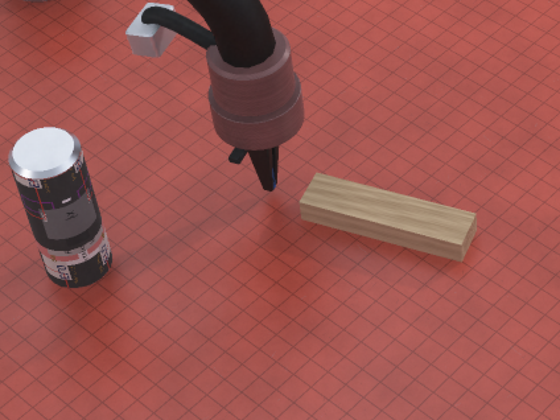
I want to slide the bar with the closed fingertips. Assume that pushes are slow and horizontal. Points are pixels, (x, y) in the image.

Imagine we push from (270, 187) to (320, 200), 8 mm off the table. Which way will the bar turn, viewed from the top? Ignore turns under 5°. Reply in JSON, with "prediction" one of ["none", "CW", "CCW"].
{"prediction": "none"}
